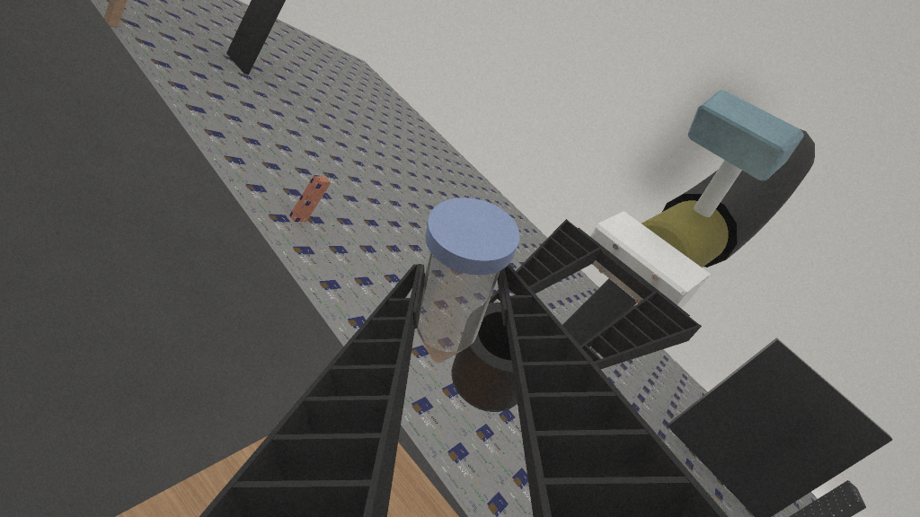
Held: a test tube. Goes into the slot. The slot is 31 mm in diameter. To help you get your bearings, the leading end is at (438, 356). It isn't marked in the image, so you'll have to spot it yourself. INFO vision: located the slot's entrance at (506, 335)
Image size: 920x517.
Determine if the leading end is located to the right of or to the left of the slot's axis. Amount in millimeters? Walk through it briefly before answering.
Leading end at (438, 356), slot at (506, 335)
Gap along the axis ≈ 0.1 mm
Pushed straight in, it lands at (438, 356)
Its miss has a component of 57.1 px to the left
Scale that way ≈ 1.98 px/mm
Offset = 57.1 / 1.98 = 28.8 mm
Final answer: 28.8 mm left
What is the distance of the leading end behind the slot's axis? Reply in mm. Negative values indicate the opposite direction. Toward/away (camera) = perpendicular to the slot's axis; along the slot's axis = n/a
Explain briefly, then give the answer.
Leading end at (438, 356), slot at (506, 335)
Gap along the axis ≈ 0.1 mm
Pushed straight in, it lands at (438, 356)
Its miss has a component of 44.6 px toward the viewer
Scale that way ≈ 1.59 px/mm
Offset = 44.6 / 1.59 = 28.1 mm
Final answer: -28.1
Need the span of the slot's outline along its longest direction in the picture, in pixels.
60
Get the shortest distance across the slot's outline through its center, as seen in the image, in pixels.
45
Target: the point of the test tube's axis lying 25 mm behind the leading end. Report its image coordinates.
(446, 326)
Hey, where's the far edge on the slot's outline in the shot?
(513, 314)
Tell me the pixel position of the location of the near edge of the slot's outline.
(499, 357)
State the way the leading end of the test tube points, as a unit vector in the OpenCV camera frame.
[-0.17, 0.70, 0.69]
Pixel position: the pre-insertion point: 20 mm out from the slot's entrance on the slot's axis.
(516, 311)
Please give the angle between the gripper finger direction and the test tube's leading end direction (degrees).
71
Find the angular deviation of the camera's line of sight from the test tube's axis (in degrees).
34
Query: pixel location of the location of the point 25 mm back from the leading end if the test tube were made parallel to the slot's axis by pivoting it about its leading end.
(446, 326)
